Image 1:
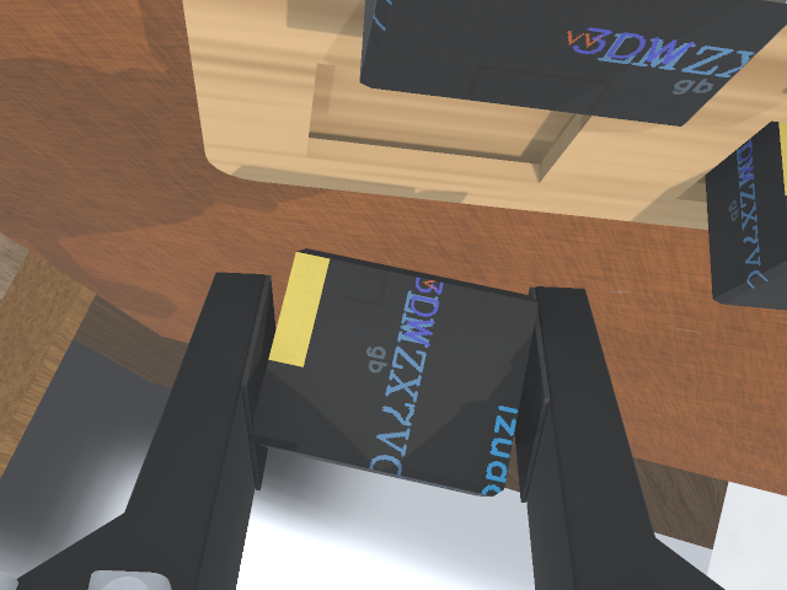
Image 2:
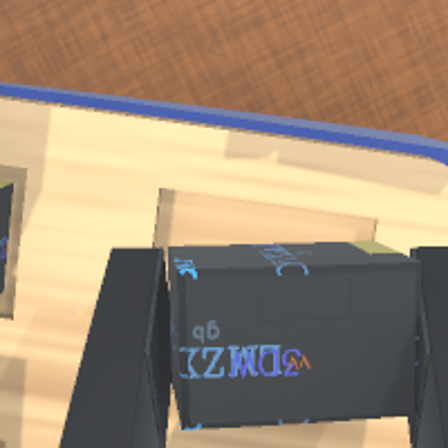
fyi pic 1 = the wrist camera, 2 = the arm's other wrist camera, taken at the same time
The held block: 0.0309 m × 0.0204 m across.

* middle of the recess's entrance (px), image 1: (442, 131)
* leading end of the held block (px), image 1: (415, 289)
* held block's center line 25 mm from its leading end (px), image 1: (376, 471)
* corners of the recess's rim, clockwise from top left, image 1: (317, 63), (604, 99), (539, 183), (306, 157)
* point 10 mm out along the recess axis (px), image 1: (439, 195)
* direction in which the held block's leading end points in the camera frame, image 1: [0.21, -0.95, 0.23]
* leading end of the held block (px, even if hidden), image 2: (272, 310)
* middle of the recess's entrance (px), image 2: (257, 280)
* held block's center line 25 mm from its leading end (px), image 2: (303, 347)
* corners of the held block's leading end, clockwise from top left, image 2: (174, 251), (366, 246), (366, 365), (177, 374)
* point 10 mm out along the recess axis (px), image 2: (256, 293)
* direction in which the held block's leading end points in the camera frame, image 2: [-0.22, -0.08, 0.97]
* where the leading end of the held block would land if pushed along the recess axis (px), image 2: (273, 277)
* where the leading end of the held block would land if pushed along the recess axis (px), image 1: (423, 132)
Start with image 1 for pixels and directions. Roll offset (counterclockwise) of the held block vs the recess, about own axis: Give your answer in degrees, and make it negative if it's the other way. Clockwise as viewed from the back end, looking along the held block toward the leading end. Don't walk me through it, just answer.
8
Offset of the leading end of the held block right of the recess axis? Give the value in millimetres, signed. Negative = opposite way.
-3
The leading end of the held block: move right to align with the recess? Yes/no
yes
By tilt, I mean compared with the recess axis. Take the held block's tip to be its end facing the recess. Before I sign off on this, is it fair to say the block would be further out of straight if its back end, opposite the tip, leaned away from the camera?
Yes
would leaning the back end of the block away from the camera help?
no
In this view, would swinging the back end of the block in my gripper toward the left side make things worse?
Yes
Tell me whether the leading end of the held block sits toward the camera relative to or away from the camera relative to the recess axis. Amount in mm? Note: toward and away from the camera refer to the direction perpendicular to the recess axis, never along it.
away, 1 mm
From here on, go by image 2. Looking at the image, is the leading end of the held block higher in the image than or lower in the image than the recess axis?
higher
